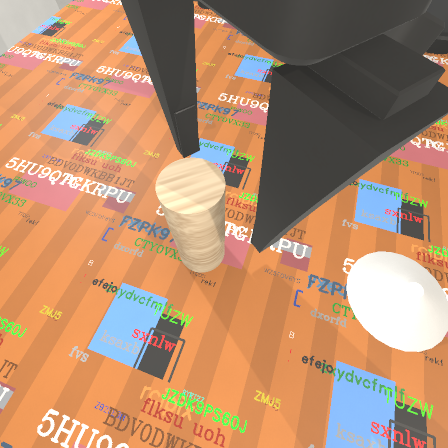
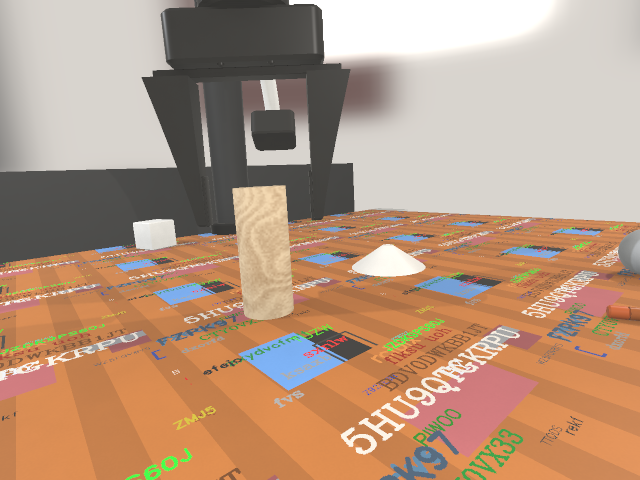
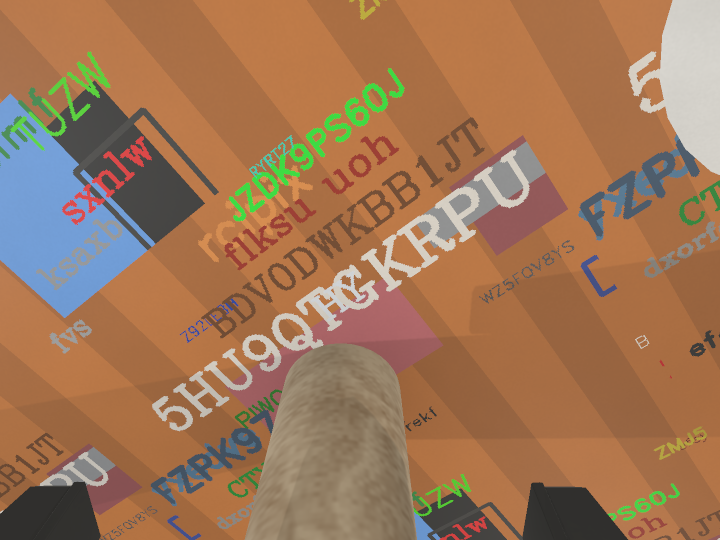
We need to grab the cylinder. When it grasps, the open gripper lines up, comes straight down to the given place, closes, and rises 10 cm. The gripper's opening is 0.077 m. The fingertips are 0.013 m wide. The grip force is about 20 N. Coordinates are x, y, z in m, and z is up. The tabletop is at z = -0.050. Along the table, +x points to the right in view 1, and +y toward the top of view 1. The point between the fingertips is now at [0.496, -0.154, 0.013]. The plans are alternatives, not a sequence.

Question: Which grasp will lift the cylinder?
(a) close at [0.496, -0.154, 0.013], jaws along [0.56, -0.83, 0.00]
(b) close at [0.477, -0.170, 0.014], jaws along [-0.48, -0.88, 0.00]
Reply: (b)

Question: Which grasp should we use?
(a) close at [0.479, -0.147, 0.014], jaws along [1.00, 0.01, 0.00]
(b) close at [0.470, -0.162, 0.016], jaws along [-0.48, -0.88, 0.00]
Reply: (b)

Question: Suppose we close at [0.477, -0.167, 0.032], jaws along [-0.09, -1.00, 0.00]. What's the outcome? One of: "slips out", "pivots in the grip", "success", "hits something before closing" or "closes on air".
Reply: success

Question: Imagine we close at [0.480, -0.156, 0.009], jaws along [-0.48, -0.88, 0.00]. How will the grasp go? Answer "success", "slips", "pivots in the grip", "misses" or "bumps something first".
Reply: success

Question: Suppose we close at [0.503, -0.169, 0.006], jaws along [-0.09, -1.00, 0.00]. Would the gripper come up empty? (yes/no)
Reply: yes

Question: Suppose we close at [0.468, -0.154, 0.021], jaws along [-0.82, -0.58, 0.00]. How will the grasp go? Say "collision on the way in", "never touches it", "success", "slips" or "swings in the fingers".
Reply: slips

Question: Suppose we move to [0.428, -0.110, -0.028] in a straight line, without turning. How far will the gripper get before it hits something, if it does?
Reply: About 0.024 m

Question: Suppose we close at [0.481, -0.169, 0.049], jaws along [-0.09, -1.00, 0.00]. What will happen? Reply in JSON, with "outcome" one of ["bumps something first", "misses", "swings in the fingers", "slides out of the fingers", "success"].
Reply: {"outcome": "misses"}

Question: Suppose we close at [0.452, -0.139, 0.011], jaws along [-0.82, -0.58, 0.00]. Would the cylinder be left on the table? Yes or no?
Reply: Yes

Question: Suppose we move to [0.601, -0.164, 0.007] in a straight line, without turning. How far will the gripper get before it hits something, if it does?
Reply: All the way

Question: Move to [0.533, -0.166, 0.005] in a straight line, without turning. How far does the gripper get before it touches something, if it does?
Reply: All the way
